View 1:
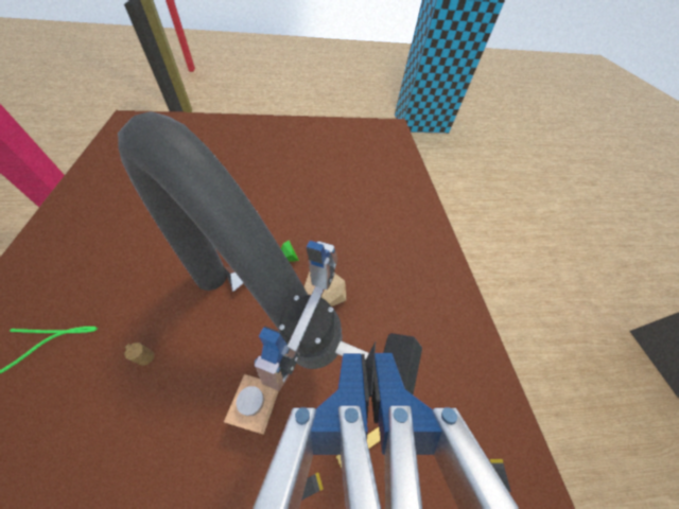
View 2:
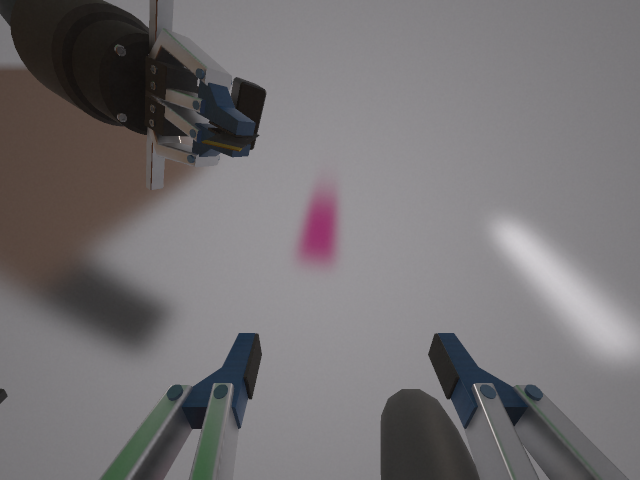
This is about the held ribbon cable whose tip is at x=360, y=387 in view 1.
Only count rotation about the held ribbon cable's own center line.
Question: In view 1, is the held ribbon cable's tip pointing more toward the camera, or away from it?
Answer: Away
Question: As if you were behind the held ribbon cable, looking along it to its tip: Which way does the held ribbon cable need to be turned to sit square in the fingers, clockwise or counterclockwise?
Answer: Counterclockwise
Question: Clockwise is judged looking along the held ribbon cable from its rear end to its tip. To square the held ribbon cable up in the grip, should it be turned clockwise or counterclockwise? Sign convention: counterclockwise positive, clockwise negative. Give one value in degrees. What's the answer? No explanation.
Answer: 9
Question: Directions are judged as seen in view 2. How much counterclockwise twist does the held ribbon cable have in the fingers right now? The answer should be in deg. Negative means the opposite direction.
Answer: 9
